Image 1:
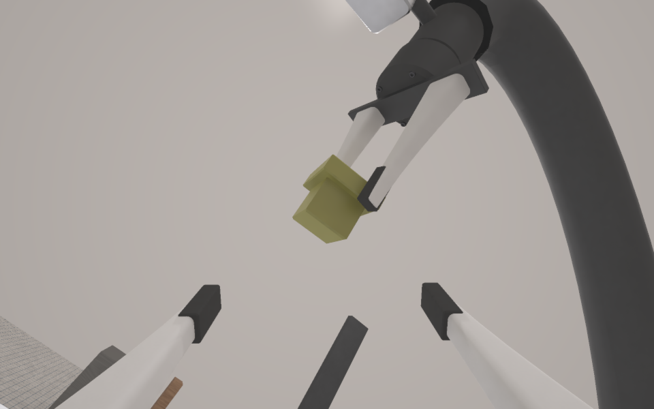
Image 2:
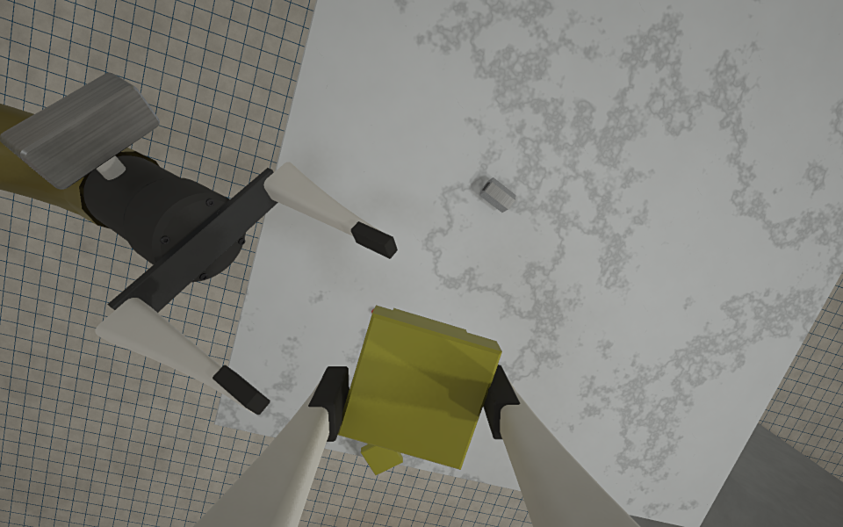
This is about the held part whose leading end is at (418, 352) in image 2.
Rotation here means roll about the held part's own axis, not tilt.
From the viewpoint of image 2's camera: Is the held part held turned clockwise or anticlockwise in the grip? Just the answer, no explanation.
clockwise

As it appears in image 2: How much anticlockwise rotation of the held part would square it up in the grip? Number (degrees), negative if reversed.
17.2

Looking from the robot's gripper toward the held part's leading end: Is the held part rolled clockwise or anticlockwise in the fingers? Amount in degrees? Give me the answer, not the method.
clockwise, 17.2 deg
